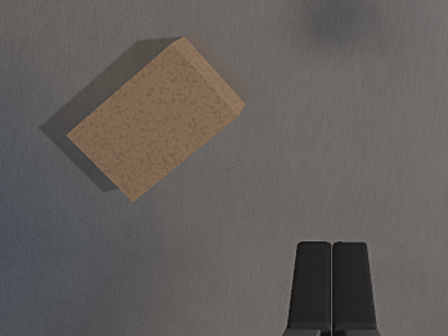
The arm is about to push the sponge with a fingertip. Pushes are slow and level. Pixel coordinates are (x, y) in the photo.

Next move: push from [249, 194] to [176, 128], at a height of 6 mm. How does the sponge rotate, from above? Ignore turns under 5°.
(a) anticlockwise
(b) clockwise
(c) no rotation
c
